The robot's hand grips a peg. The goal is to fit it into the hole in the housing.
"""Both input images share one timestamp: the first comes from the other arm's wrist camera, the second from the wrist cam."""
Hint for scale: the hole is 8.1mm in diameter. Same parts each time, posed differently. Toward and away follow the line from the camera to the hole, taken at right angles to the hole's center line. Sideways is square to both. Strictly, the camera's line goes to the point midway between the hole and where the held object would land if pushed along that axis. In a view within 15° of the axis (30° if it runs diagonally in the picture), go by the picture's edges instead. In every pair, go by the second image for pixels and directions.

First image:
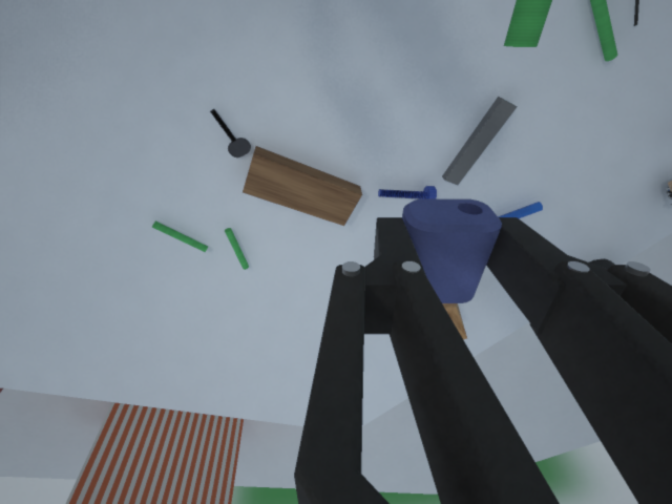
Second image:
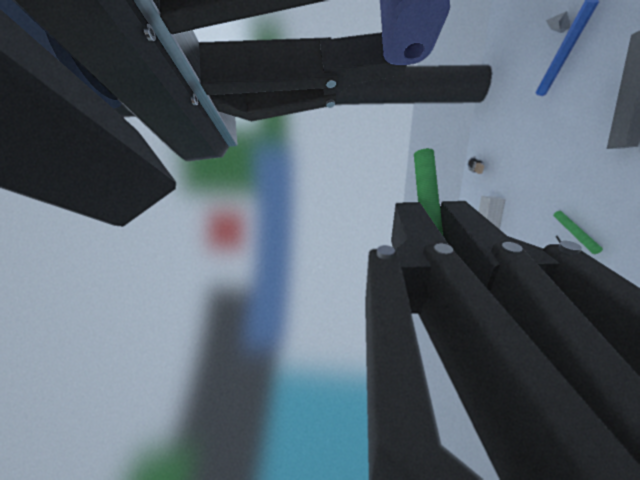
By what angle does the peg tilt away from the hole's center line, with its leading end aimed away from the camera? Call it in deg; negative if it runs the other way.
0

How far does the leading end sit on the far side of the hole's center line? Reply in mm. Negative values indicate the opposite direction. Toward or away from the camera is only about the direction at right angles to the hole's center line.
0.0
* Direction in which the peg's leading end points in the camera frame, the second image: [-0.02, -0.98, 0.19]

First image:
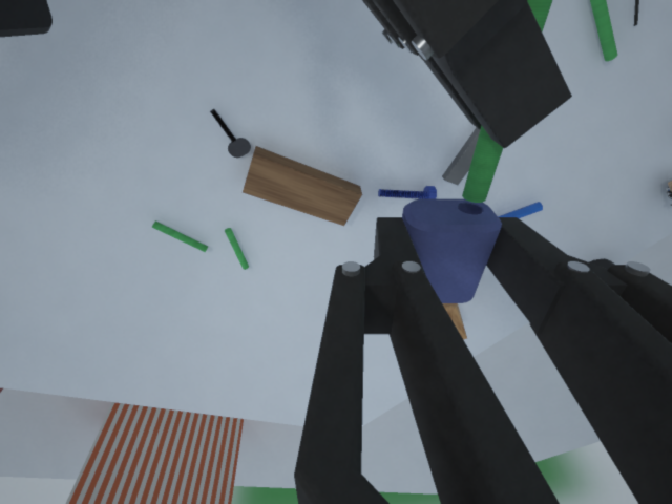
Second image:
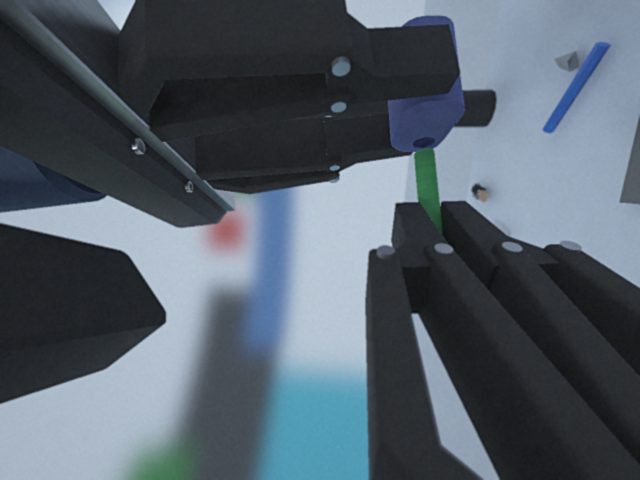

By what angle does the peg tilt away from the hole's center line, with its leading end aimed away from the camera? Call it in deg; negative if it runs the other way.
0
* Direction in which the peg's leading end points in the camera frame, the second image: [-0.02, -0.98, 0.20]
